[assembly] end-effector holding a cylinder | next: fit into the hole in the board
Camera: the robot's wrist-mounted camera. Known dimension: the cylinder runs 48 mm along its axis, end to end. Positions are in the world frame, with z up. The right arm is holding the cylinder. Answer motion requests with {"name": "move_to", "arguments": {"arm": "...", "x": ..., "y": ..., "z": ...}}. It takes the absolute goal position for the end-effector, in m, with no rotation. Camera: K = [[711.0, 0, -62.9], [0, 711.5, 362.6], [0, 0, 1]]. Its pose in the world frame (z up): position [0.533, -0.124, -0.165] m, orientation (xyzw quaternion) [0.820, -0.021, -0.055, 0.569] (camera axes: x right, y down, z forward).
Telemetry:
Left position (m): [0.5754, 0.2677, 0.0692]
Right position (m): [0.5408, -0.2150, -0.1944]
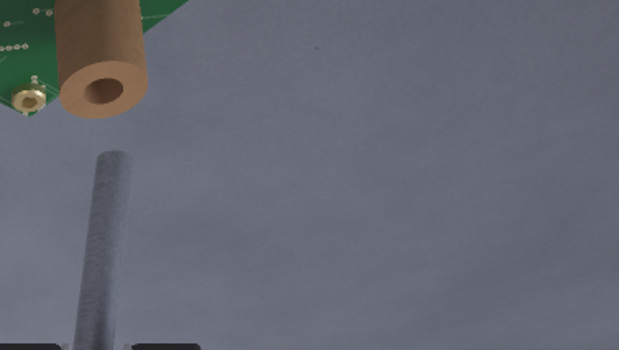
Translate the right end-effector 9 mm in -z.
{"name": "move_to", "arguments": {"arm": "right", "x": 0.5408, "y": -0.2150, "z": -0.2034}}
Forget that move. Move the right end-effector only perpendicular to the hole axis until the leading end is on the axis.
{"name": "move_to", "arguments": {"arm": "right", "x": 0.5401, "y": -0.2158, "z": -0.1944}}
